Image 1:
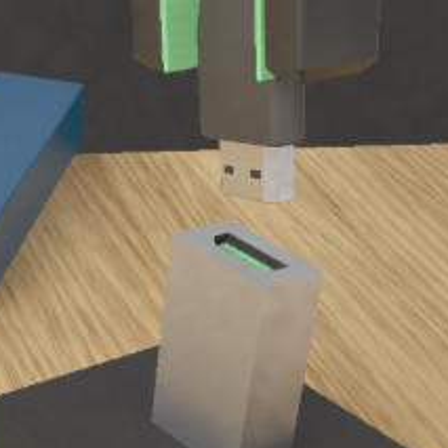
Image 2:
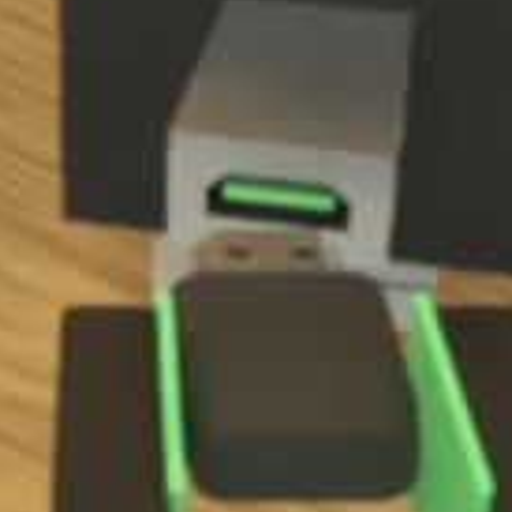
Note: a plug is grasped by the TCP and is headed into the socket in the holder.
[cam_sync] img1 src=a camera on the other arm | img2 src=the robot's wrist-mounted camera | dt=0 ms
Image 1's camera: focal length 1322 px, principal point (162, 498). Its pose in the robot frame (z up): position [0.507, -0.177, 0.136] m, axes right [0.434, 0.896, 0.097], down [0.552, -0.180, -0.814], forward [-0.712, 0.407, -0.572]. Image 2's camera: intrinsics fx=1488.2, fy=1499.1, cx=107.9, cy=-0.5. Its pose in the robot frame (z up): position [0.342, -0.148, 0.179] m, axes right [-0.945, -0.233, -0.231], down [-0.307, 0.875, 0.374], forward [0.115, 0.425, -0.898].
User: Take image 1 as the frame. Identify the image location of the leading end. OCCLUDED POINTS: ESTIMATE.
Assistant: (253, 196)
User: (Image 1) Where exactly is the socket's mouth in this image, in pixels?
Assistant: (246, 252)
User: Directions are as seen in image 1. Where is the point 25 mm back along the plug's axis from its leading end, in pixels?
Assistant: (249, 31)
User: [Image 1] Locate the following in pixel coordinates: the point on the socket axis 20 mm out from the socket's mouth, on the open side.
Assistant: (263, 133)
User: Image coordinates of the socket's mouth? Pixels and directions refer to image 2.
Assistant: (277, 201)
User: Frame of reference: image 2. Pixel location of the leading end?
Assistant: (265, 249)
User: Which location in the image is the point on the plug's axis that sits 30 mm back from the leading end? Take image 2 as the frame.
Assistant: (302, 459)
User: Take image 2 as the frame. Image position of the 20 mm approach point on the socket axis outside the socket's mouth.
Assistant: (248, 312)
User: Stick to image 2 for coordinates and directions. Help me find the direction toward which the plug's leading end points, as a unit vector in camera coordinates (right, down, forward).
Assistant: [0.00, -0.38, 0.92]
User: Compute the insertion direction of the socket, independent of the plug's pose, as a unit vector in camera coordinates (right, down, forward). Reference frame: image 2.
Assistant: [0.23, -0.37, 0.90]
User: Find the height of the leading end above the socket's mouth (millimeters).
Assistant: 9.7 mm
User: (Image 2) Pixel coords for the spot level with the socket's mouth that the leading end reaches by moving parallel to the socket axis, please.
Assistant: (278, 199)
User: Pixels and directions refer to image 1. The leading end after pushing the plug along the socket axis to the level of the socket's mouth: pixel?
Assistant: (245, 252)
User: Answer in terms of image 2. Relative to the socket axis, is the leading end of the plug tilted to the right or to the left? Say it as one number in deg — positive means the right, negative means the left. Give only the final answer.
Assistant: -13
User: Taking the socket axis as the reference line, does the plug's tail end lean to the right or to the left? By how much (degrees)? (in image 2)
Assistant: right, 13°
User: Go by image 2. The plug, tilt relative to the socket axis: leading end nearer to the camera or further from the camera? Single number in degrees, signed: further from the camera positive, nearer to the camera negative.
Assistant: 2
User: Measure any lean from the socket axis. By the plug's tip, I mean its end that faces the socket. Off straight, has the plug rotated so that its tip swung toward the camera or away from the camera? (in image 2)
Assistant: Away from the camera
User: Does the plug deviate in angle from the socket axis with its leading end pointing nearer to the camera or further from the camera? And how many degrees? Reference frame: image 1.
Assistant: nearer, 9°
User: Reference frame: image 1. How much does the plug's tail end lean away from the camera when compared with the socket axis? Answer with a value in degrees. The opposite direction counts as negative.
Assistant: 9
